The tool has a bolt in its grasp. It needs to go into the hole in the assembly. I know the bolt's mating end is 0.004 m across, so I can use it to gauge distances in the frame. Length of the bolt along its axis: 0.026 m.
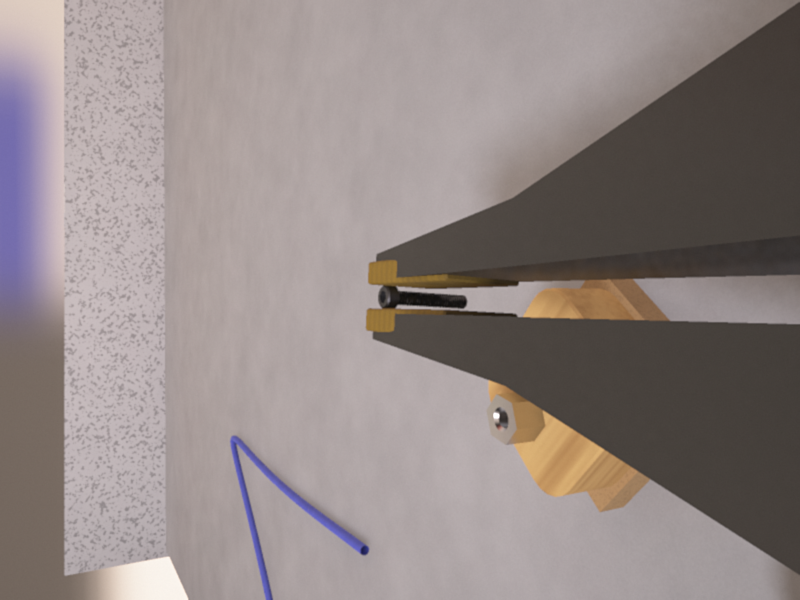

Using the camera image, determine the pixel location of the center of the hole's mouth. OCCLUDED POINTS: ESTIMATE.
(501, 419)
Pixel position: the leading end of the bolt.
(463, 302)
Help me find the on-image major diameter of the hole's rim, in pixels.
18
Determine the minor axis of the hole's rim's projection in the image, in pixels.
10
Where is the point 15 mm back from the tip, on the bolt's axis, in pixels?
(418, 299)
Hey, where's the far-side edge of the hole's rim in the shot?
(495, 418)
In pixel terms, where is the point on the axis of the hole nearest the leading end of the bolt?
(476, 422)
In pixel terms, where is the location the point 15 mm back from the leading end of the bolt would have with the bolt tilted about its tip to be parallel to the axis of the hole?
(417, 302)
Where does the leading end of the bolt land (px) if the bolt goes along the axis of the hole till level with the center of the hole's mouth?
(487, 302)
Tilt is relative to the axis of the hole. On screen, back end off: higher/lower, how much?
Higher, 3°
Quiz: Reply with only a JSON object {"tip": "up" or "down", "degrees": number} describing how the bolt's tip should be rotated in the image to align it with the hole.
{"tip": "up", "degrees": 3}
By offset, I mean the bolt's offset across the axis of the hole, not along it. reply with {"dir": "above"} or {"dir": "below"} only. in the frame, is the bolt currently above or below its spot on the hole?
{"dir": "above"}
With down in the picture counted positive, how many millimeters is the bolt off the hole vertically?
-33.3 mm
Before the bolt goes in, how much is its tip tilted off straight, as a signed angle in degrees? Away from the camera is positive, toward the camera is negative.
+3°
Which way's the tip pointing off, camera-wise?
Away from the camera.
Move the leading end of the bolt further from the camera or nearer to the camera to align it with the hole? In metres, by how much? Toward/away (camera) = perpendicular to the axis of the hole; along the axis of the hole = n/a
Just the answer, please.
0.0026 m nearer
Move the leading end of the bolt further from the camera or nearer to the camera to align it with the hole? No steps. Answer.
Nearer
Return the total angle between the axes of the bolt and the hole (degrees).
4
